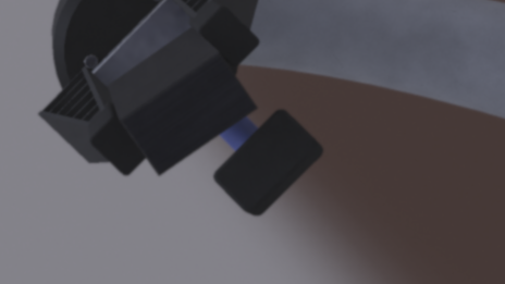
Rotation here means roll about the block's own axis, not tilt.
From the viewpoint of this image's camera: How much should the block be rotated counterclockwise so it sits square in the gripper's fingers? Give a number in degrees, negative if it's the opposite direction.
11

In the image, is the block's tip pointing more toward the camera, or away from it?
toward
